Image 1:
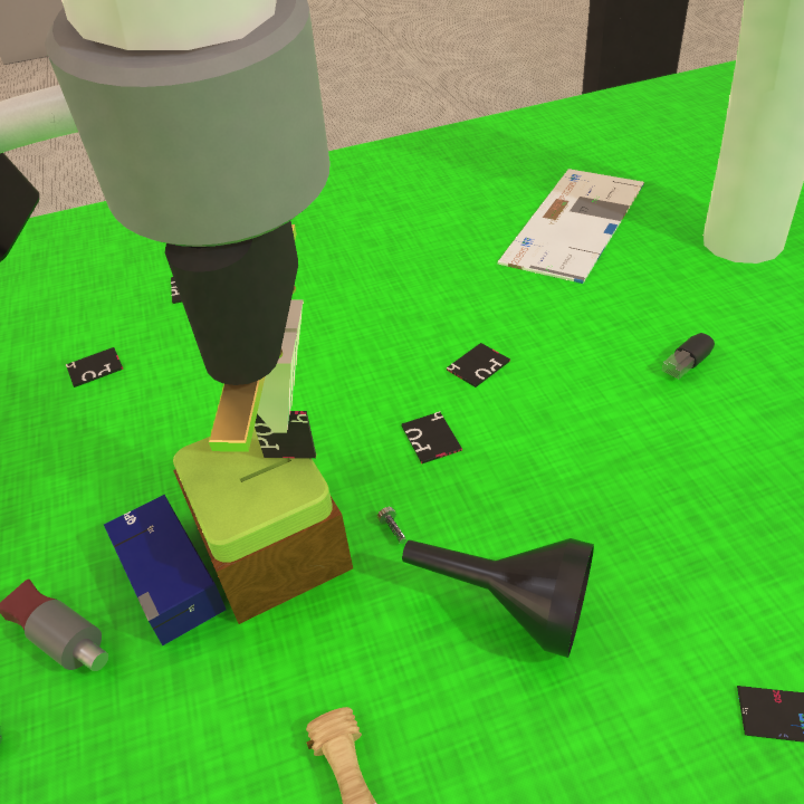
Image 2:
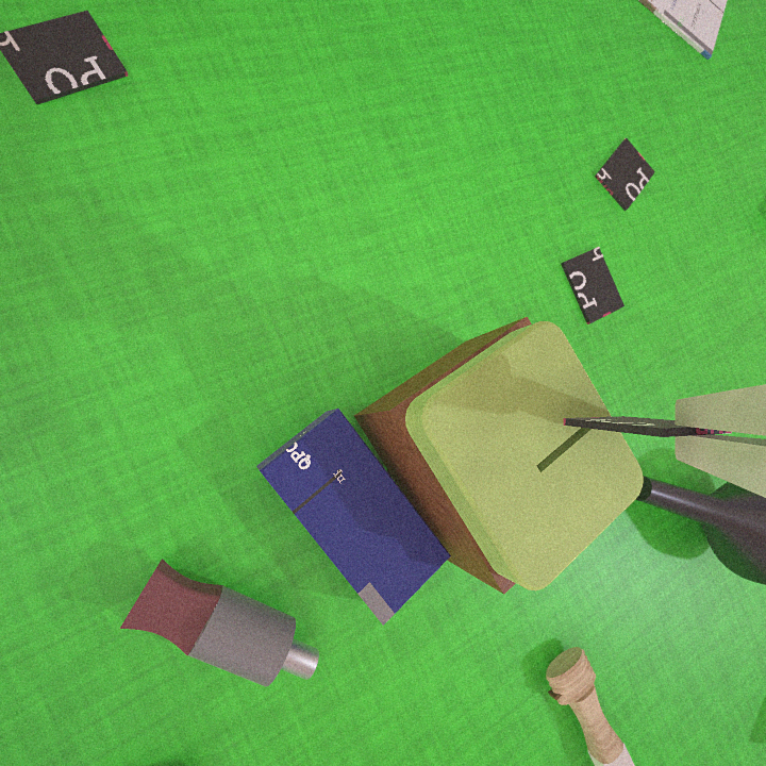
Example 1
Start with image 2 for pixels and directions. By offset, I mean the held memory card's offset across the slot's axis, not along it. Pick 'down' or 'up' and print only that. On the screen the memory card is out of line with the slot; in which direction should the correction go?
down
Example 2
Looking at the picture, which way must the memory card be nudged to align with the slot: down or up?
Down
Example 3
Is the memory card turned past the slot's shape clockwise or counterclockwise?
clockwise
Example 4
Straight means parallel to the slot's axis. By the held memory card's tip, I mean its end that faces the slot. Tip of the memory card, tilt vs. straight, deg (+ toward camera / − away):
2°
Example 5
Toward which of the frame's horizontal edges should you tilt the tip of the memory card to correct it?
Toward the bottom edge
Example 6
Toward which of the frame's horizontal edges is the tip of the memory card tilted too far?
Toward the top edge
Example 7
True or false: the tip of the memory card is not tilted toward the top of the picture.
False
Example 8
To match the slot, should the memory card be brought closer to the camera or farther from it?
Closer
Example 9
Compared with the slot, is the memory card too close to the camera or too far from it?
Too far
